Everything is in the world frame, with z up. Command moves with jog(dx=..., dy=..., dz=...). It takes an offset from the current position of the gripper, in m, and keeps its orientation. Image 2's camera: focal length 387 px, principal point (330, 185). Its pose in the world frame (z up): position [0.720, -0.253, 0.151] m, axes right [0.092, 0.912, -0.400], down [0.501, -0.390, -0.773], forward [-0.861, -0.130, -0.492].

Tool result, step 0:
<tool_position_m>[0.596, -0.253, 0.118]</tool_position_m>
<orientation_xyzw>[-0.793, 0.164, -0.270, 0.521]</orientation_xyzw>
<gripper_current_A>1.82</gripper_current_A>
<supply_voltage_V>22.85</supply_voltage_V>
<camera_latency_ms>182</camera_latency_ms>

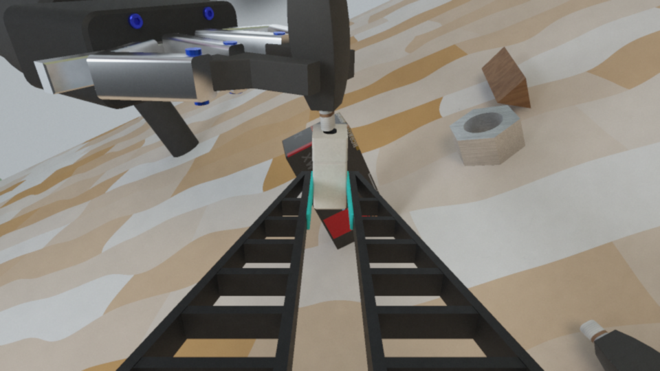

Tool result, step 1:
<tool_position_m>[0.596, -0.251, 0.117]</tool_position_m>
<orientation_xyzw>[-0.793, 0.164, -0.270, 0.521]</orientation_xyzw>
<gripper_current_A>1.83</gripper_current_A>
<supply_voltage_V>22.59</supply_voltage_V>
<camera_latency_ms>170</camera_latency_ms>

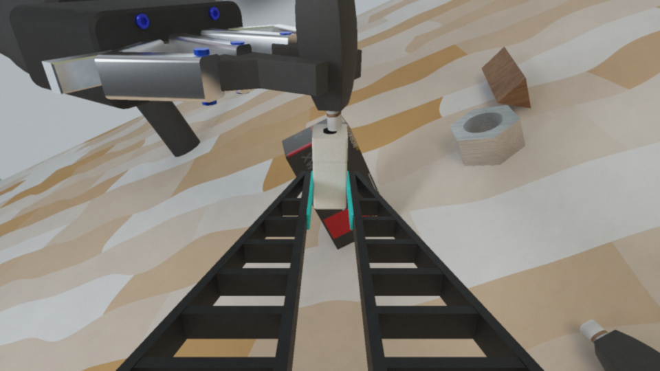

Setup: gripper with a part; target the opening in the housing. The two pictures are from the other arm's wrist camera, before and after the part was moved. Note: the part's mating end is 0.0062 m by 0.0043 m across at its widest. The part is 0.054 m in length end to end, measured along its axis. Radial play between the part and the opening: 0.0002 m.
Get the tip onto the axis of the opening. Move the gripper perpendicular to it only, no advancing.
jog(dx=0.000, dy=-0.002, dz=0.001)

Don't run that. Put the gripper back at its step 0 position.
jog(dx=0.000, dy=-0.002, dz=0.001)
